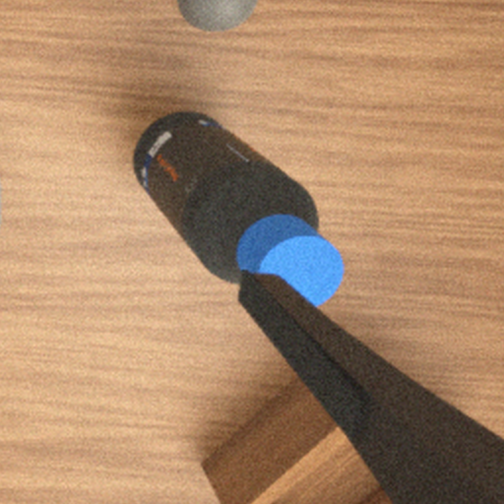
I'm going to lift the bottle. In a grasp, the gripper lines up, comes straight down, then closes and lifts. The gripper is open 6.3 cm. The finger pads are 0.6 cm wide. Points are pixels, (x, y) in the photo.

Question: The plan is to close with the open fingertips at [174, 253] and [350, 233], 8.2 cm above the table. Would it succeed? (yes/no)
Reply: yes
